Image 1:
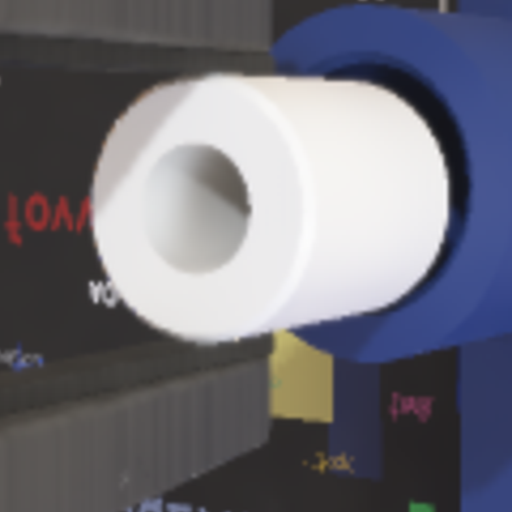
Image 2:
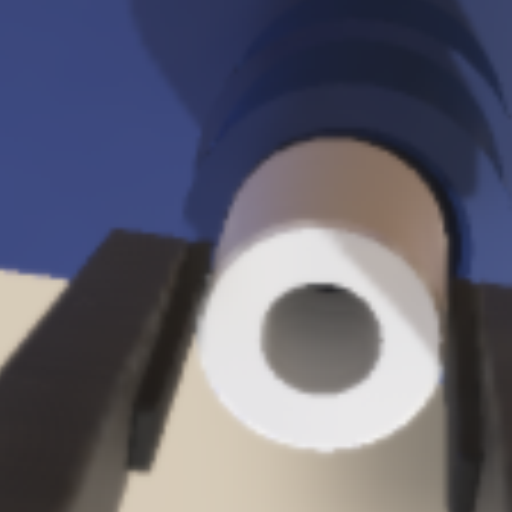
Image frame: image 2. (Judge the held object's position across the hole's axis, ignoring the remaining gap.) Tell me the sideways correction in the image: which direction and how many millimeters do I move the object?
Right, 1.1 mm
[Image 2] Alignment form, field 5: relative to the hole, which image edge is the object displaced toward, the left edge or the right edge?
Left edge
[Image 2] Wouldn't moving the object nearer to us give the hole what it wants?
No
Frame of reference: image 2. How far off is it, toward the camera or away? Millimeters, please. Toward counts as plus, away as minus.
+0.7 mm
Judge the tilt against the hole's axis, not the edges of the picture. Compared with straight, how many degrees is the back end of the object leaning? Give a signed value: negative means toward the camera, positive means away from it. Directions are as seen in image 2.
+5.7°
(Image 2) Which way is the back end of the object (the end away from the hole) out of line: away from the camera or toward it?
Away from the camera
